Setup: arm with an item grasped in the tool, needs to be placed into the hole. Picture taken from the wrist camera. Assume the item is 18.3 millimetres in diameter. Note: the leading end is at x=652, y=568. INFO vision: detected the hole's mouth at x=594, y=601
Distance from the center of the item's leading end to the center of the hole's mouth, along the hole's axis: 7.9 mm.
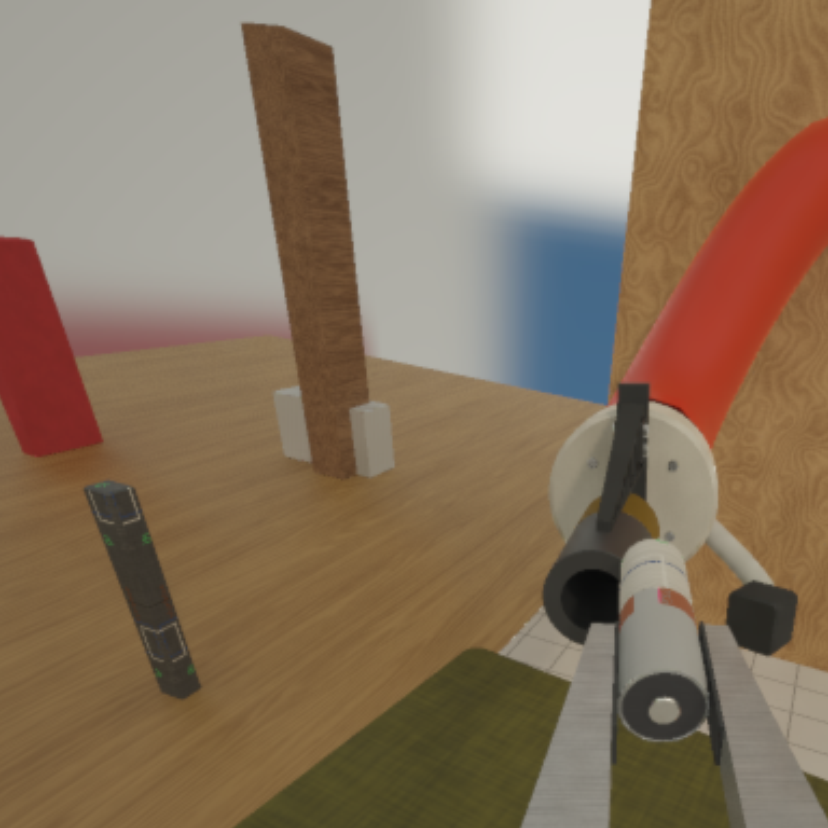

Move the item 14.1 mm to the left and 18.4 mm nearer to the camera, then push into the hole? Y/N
No. That move goes the wrong way. Swing the item's tail end 6° to the left and 3° nearer to the camera, pivoting on its leading end. Shift the item 14.1 mm to the left and 18.4 mm further from the camera. Then push it straight in.
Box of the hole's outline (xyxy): [561, 569, 628, 631]
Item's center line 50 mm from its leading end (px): x=660, y=665
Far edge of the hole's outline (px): x=586, y=630
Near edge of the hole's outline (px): x=602, y=570
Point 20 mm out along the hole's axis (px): x=584, y=629
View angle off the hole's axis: 25°
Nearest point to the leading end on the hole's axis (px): x=590, y=611
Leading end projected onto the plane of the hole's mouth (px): x=654, y=559
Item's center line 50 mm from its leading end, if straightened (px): x=638, y=649
